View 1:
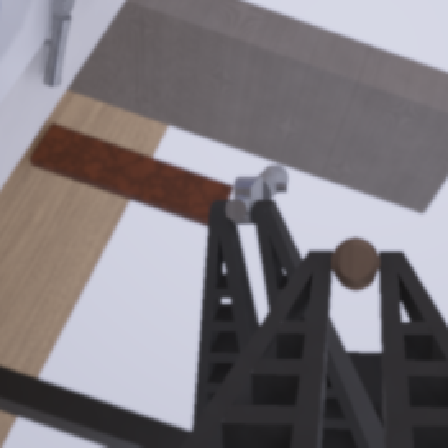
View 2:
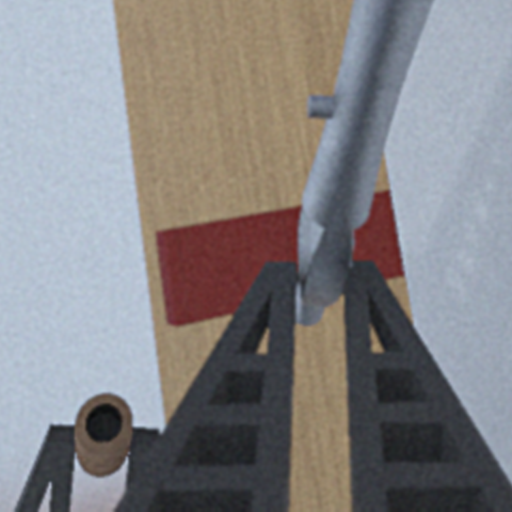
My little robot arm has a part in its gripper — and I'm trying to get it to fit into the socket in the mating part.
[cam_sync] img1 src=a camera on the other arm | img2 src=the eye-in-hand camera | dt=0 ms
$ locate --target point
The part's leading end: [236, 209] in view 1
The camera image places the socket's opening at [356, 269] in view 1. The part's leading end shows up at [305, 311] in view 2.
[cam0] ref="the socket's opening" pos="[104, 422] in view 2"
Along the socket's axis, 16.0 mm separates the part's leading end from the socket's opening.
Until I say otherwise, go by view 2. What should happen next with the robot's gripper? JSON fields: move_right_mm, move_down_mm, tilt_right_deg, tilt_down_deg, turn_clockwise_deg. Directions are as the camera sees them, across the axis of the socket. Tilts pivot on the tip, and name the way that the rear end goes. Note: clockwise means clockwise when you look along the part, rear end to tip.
{"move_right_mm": -29.6, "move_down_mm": 14.6, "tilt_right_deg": 1, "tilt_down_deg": 16, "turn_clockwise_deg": 0}
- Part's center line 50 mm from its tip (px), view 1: [265, 185]
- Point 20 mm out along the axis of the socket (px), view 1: [356, 273]
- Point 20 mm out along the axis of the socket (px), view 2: [105, 393]
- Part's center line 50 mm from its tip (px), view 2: [367, 90]
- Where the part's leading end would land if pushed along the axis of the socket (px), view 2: [289, 339]
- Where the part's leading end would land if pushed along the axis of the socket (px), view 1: [225, 200]

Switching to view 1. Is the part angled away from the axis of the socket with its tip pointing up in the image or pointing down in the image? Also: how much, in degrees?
Down, 16°

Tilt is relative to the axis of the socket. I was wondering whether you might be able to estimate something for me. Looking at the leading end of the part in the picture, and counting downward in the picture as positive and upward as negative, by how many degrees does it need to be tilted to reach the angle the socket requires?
-16°
